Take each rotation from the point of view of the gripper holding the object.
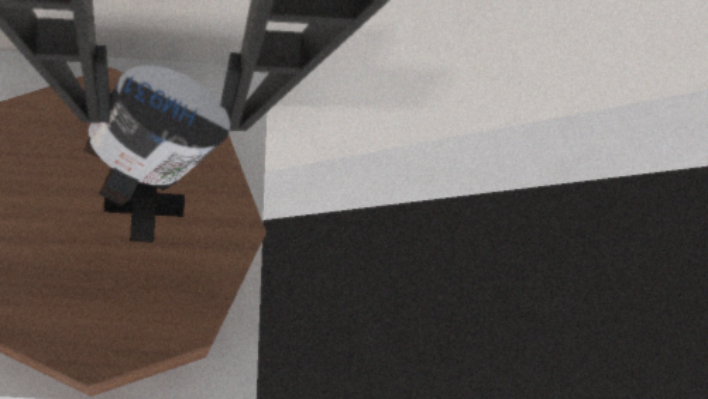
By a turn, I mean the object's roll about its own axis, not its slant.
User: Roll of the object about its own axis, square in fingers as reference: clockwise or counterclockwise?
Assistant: Clockwise

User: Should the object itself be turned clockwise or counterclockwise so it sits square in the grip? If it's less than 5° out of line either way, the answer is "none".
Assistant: Counterclockwise
